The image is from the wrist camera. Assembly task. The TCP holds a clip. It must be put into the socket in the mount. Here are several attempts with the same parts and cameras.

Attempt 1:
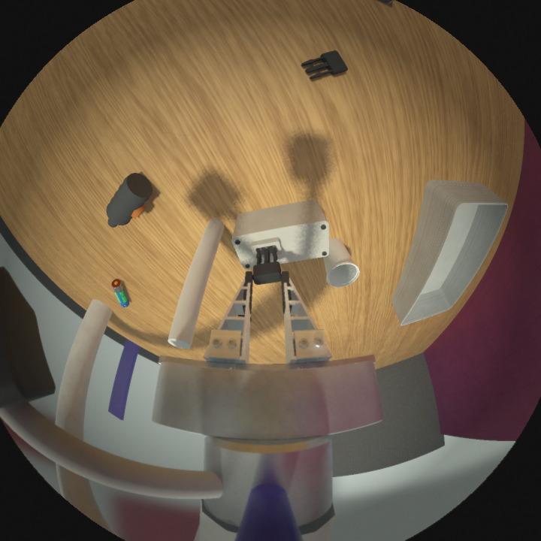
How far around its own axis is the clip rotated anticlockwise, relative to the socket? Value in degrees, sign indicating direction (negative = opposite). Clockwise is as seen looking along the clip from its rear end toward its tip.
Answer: 0

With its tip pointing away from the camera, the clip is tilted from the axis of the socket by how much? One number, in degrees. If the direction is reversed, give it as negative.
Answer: 0

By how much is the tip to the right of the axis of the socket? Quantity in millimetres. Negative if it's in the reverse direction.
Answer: 0.3

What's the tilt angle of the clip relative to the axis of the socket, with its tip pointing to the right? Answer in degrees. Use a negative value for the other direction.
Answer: 0
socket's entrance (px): x=266, y=250
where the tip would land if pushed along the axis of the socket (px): x=267, y=250
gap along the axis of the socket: 1.2 mm

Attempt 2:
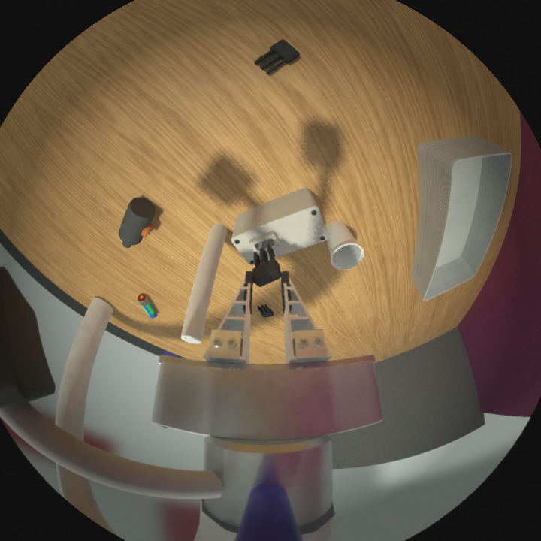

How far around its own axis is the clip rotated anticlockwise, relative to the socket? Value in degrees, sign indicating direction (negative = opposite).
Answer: 6

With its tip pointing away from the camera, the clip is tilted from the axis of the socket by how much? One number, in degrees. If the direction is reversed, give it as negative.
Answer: 0

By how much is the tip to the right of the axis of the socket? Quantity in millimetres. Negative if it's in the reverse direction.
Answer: -1.2

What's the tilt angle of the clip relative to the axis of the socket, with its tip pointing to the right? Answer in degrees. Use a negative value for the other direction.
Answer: -6
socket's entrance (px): x=264, y=244
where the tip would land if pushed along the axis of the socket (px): x=263, y=242
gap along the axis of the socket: 11.6 mm

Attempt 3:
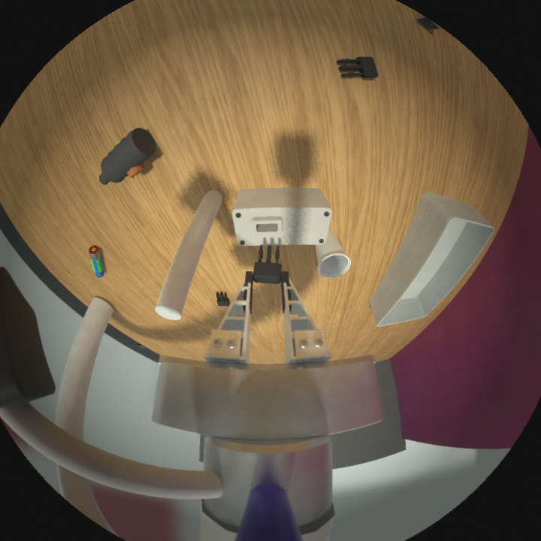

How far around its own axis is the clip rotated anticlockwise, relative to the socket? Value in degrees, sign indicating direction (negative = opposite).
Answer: -2

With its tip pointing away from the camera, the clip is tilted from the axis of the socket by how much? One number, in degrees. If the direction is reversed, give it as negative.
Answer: -6

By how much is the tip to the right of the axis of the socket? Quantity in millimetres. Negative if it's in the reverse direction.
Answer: 1.9

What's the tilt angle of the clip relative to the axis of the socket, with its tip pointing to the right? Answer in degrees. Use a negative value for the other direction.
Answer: 5
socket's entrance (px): x=267, y=227
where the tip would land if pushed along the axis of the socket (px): x=269, y=239
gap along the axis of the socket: 11.1 mm

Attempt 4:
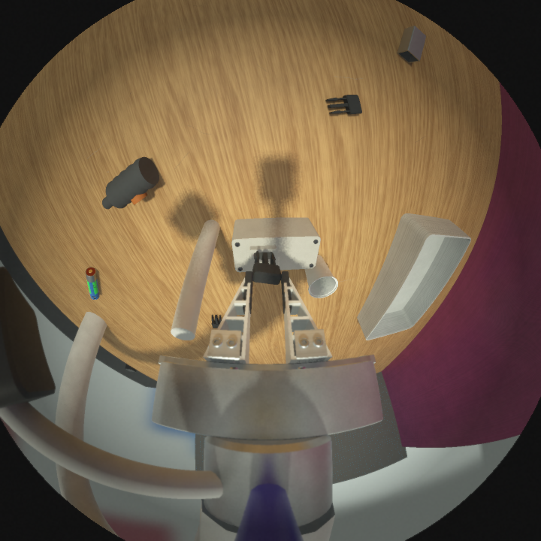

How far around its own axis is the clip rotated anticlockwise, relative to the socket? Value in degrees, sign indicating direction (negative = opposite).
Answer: -13

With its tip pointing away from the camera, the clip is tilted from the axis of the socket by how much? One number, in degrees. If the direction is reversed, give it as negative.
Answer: 5

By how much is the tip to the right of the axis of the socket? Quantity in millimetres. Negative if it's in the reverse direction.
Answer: 0.8
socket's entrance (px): x=263, y=255
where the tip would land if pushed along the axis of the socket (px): x=263, y=249
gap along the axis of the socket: 10.0 mm

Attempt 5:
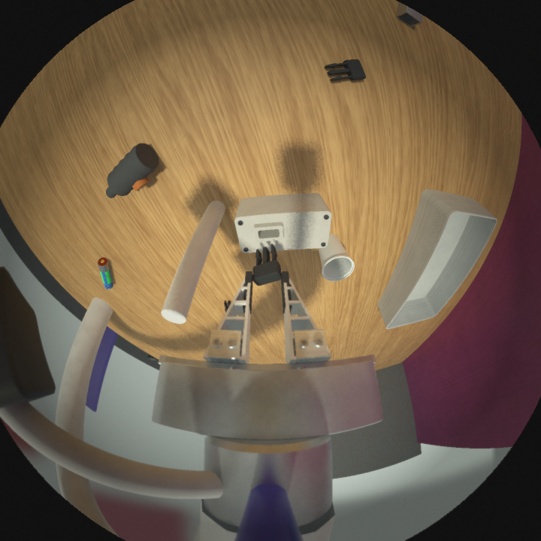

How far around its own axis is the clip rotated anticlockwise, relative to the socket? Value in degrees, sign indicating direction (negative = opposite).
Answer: 19

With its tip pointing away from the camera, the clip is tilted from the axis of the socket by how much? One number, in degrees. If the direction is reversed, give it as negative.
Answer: -5

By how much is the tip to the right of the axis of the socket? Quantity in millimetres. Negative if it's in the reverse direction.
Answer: -2.5

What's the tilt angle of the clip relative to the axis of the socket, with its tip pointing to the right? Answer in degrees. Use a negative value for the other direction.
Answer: -1
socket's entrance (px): x=268, y=233
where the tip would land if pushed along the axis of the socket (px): x=266, y=242
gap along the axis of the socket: 10.7 mm

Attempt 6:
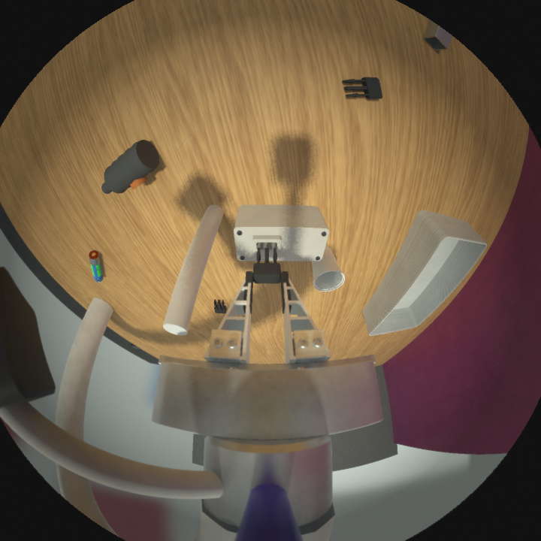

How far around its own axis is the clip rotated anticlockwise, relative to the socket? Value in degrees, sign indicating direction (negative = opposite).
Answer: 0

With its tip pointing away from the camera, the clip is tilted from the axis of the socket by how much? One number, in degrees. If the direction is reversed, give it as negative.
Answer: 0

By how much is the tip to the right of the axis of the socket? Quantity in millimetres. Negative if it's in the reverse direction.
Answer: 0.0

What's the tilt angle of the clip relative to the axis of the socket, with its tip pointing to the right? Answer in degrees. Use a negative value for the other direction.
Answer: 0
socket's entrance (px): x=266, y=246
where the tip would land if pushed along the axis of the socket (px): x=266, y=246
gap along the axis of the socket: 6.3 mm

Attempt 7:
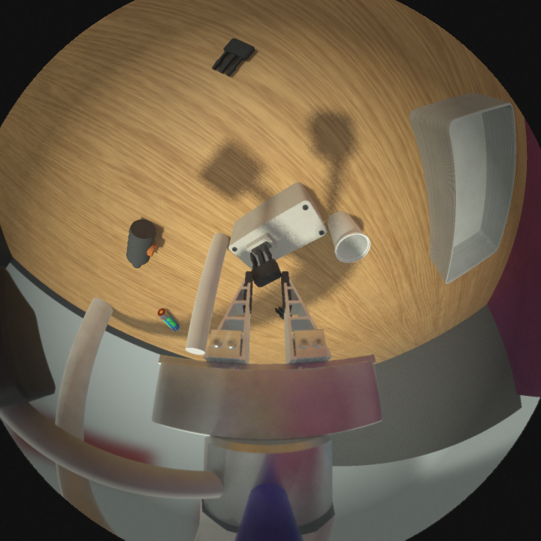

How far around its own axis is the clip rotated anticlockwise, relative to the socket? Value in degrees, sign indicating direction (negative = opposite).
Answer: -9

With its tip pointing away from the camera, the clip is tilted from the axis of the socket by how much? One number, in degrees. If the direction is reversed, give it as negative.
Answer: 1

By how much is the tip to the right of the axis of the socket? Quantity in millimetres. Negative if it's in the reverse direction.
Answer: -1.7

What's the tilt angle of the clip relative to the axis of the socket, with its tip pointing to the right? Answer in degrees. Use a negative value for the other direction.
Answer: -13
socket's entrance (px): x=261, y=248
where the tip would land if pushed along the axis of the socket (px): x=259, y=246
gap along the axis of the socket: 6.2 mm

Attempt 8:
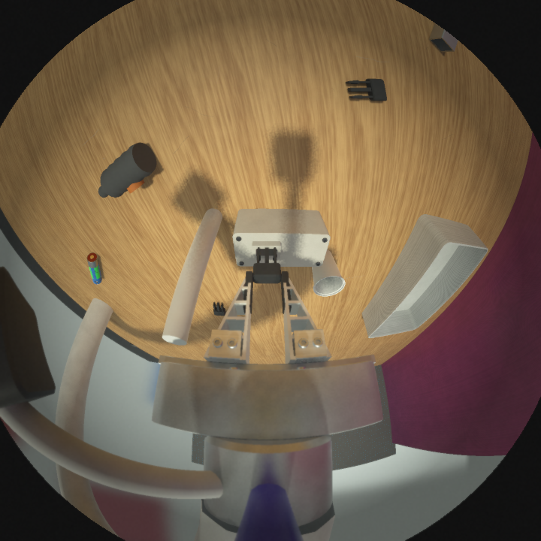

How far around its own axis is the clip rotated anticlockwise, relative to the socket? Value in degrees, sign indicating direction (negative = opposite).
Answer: 0

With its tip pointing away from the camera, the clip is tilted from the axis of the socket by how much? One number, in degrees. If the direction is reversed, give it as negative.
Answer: 0

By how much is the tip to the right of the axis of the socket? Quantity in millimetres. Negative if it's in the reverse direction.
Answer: 0.2

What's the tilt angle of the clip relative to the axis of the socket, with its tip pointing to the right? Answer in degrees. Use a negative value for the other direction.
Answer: 0
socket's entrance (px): x=266, y=252
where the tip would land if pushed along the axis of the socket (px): x=266, y=250
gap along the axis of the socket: 0.2 mm
